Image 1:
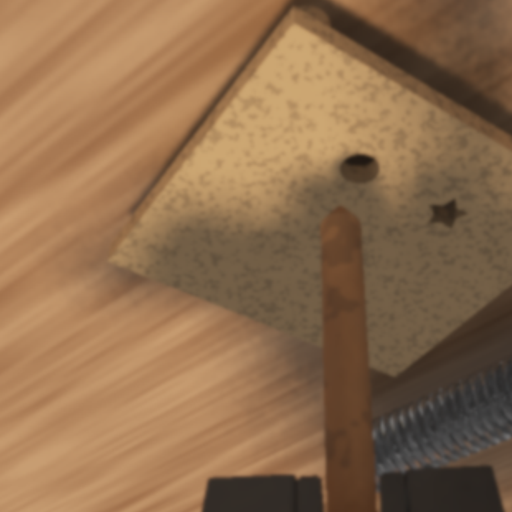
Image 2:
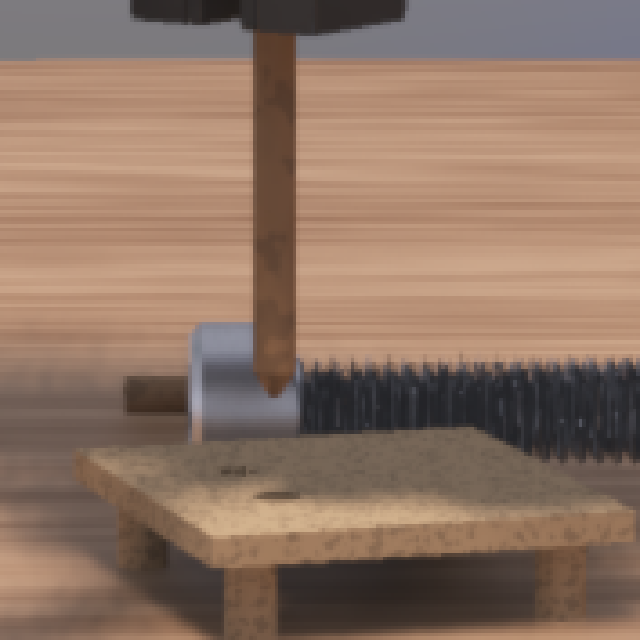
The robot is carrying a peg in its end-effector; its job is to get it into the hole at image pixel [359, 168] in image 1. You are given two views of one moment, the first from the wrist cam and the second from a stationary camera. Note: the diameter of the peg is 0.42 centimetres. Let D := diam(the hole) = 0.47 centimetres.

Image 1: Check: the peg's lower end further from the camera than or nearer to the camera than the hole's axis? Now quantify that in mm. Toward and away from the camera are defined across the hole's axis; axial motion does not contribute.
4 mm nearer
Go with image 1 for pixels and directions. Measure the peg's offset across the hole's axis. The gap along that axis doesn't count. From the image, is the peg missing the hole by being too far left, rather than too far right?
Yes
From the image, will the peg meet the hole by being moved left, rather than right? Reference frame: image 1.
No
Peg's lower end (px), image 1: [340, 209]
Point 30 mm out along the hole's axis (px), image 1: [372, 383]
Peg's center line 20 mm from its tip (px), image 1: [346, 363]
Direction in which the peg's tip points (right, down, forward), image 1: [-0.04, -0.75, 0.66]
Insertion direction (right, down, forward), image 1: [-0.04, -0.75, 0.66]
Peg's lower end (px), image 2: [274, 396]
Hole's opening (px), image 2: [277, 496]
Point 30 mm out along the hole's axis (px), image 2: [278, 187]
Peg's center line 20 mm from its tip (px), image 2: [274, 188]
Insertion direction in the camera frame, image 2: [-0.01, 0.97, 0.26]
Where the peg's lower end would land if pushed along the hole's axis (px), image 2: [274, 505]
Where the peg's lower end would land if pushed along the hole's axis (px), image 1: [337, 142]
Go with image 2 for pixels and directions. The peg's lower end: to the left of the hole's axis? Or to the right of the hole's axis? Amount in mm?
0 mm
